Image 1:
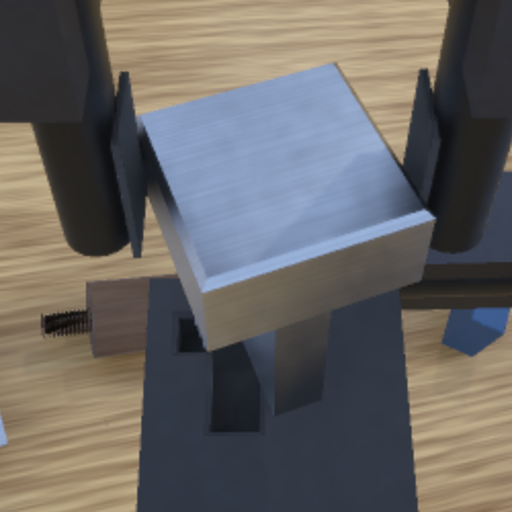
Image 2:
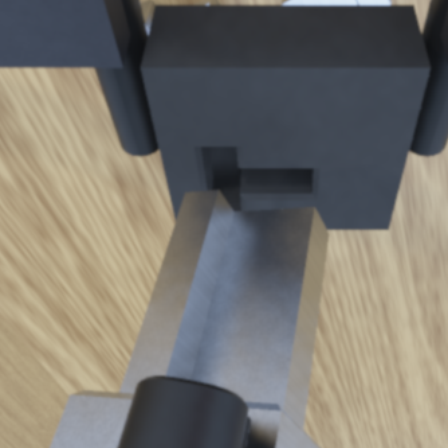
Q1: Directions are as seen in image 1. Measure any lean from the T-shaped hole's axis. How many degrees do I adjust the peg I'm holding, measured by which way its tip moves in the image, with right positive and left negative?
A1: -1.8°

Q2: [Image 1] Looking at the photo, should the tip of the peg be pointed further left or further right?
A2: It should be pointed further left.

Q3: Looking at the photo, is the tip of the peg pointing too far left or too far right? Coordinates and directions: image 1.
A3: It's pointing too far right.

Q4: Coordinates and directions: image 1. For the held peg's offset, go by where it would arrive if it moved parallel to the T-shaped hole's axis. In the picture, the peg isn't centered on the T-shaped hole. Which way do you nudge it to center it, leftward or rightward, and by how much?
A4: Leftward, 6.5 mm

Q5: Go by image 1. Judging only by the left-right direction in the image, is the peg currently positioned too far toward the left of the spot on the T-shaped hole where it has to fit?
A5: No

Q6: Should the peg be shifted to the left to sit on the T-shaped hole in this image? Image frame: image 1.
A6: Yes

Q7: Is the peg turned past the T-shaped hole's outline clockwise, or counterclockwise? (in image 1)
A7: counterclockwise

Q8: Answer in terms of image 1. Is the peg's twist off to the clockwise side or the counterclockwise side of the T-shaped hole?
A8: counterclockwise

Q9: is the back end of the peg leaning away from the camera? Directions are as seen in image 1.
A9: yes

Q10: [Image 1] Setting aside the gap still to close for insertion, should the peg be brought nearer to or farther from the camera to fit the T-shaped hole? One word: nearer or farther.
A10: farther

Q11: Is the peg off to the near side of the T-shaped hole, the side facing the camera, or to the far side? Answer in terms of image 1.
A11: near
